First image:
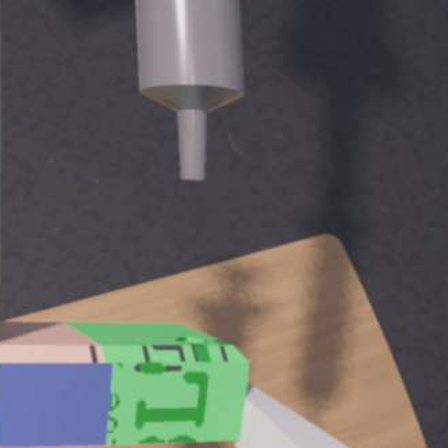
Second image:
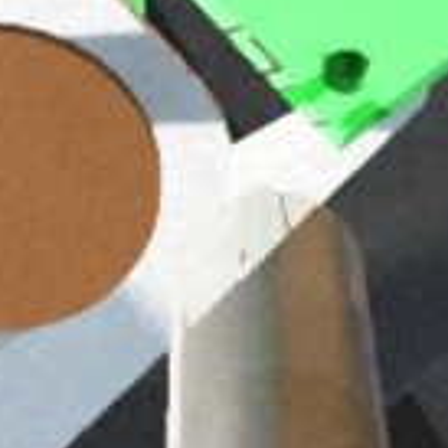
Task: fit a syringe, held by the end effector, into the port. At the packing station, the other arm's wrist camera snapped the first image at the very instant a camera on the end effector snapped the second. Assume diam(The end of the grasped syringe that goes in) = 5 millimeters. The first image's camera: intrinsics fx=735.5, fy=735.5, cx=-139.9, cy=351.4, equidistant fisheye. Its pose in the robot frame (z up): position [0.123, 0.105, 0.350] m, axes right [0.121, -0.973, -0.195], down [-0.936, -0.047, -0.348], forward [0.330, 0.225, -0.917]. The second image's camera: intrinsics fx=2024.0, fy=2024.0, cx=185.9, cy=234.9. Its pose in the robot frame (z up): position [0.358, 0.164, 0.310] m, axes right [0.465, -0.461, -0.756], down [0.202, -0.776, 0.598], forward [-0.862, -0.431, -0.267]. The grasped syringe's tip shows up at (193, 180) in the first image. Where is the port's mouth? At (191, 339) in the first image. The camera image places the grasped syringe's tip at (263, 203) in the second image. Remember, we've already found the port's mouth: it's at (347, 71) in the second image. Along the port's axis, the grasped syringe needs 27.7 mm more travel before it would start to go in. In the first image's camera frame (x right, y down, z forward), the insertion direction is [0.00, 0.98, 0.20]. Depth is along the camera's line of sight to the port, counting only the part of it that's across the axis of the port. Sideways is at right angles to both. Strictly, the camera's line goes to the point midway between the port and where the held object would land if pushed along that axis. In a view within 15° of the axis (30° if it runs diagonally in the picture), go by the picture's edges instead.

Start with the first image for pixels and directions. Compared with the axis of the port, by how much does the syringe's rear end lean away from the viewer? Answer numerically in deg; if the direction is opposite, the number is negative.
0

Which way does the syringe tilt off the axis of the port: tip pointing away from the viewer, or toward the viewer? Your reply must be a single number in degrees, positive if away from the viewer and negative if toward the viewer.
0

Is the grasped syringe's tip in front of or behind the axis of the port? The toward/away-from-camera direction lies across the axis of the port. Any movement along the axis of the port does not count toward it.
in front

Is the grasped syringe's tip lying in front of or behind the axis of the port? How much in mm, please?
9.9 mm in front

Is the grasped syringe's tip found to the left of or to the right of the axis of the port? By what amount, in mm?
1.1 mm left

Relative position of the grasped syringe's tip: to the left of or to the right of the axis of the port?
left
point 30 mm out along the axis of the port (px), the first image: (199, 169)
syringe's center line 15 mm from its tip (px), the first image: (191, 88)
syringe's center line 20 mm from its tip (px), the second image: (269, 307)
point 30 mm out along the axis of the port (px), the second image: (367, 201)
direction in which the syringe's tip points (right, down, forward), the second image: [0.01, -0.47, 0.88]
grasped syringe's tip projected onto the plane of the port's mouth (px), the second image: (256, 83)
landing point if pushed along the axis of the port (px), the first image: (184, 349)

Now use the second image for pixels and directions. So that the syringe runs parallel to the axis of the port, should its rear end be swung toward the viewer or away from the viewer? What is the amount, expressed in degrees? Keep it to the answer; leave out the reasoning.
1° away

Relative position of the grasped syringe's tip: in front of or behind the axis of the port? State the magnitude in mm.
0.2 mm behind
